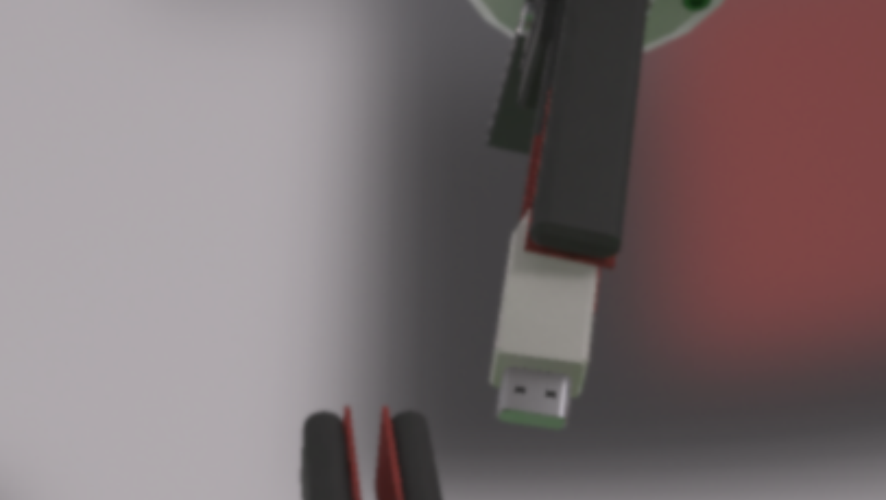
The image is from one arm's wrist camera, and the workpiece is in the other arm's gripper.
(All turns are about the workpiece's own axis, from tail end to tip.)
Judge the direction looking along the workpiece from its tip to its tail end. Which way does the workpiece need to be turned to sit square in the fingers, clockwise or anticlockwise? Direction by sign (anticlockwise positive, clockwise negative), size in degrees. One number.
-7
